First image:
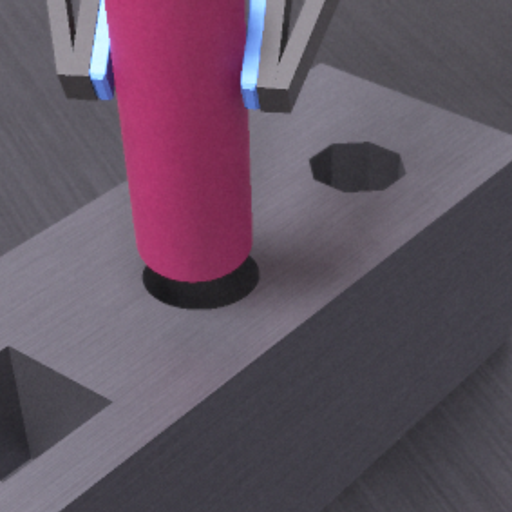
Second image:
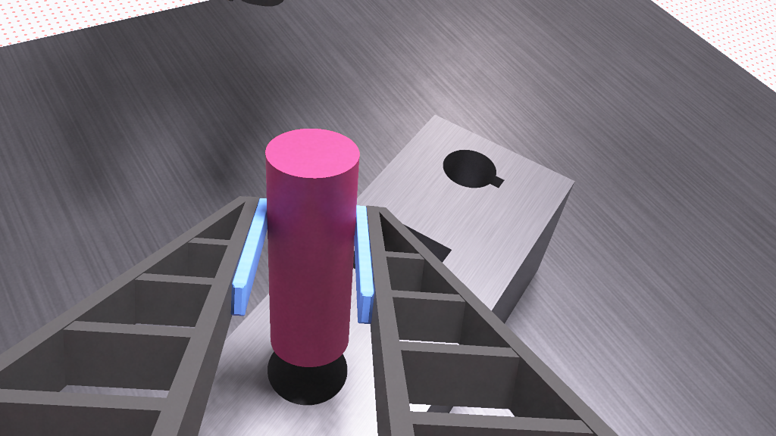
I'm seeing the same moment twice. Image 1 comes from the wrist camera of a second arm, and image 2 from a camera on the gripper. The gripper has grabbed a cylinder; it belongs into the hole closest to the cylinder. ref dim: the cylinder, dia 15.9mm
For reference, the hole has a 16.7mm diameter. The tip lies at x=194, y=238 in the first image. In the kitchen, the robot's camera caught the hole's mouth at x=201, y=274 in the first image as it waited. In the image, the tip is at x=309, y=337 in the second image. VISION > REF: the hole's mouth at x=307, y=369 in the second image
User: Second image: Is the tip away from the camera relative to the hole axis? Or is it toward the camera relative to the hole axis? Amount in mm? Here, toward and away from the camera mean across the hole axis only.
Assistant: 3 mm away
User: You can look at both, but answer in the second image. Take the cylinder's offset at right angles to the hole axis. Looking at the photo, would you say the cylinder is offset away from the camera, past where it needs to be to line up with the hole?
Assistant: Yes
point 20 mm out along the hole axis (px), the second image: x=311, y=314
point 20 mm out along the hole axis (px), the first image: x=191, y=147
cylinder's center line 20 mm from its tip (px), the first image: x=185, y=122
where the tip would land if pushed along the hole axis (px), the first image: x=198, y=286
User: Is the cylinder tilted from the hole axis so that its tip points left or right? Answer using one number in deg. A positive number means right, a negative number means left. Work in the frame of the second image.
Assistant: 2
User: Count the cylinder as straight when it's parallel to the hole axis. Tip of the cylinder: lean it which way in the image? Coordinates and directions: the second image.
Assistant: Left
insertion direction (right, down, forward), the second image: [-0.11, 0.66, 0.74]
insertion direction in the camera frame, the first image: [-0.03, 0.70, 0.72]
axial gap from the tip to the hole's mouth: 8 mm
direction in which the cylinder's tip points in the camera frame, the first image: [-0.06, 0.54, 0.84]
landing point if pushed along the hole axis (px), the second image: x=308, y=357
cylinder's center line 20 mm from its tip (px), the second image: x=311, y=262
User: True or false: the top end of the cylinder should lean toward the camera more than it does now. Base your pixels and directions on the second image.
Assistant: True
